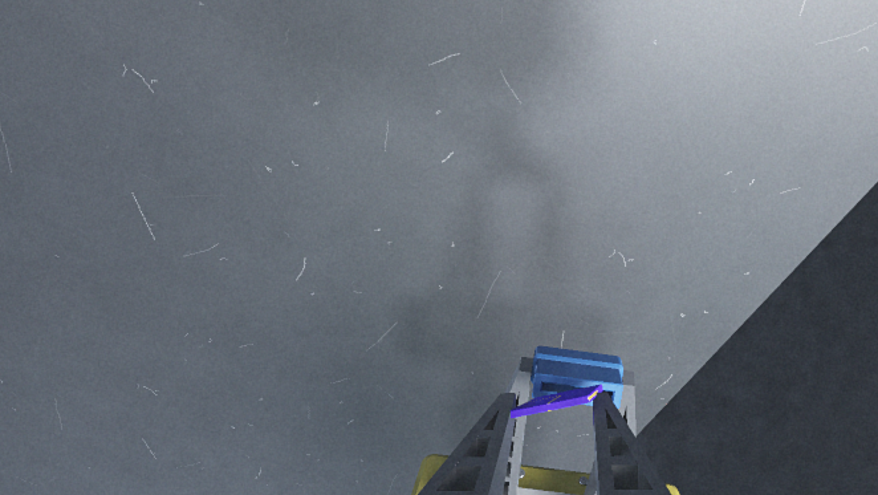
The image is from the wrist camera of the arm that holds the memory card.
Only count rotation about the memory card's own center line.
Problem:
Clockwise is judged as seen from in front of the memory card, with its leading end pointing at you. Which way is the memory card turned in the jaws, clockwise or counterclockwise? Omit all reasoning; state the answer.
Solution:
clockwise
